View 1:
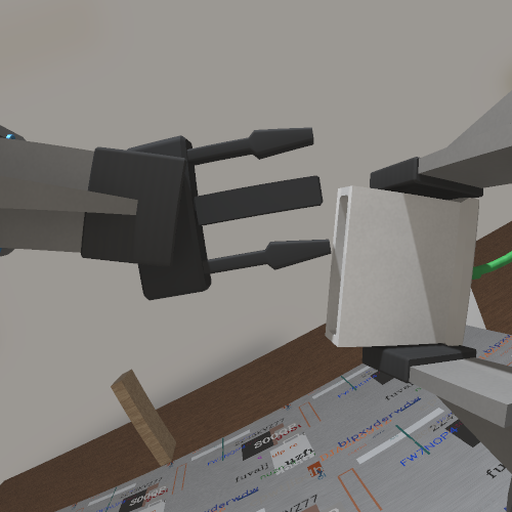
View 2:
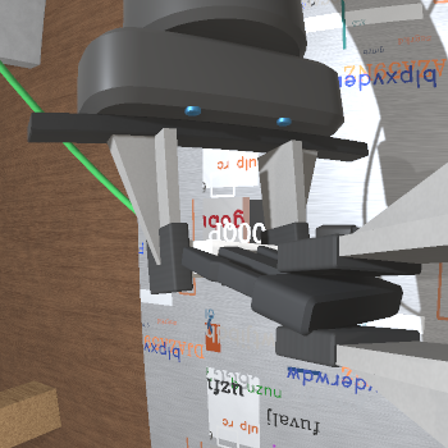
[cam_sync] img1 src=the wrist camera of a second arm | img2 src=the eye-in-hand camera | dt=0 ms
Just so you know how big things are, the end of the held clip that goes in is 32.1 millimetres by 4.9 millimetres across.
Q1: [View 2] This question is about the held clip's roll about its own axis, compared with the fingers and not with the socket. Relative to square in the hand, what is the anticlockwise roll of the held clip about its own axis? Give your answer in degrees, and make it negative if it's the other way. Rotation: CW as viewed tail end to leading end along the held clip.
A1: +6
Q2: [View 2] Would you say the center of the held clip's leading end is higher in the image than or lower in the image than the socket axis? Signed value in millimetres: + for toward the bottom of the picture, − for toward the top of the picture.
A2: -1.7
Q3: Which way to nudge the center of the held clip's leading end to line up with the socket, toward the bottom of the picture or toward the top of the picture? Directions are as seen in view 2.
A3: Down
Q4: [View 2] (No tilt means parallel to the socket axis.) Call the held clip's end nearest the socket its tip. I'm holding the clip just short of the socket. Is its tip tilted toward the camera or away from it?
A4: Toward the camera.
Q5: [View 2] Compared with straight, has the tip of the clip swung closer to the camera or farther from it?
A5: closer
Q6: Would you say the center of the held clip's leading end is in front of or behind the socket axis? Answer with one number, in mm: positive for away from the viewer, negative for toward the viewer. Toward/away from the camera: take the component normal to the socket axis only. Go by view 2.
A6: -16.8
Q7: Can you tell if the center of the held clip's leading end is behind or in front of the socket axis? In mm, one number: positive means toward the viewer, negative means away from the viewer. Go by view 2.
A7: +16.8
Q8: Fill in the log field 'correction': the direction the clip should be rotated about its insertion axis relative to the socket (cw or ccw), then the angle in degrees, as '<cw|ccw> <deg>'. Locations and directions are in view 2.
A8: cw 3
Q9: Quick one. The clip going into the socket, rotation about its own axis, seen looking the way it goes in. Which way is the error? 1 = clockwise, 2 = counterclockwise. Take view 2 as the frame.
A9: 2
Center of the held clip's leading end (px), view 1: [320, 190]
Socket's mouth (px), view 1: [337, 265]
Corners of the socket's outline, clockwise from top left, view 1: [339, 196], [348, 194], [335, 336], [328, 330]
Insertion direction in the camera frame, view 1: [0.92, 0.05, 0.38]
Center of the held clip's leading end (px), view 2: [226, 255]
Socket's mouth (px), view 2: [267, 261]
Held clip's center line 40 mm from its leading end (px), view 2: [345, 302]
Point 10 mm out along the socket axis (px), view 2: [286, 261]
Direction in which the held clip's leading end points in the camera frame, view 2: [-0.70, -0.31, 0.65]
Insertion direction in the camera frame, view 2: [-0.54, -0.06, 0.84]
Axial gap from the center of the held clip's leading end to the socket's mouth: 5.9 mm
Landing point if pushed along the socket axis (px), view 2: [216, 255]
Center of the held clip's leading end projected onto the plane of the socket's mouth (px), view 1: [345, 193]
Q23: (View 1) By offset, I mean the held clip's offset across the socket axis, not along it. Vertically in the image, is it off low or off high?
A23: High
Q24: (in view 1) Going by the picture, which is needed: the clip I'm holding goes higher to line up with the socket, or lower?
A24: lower
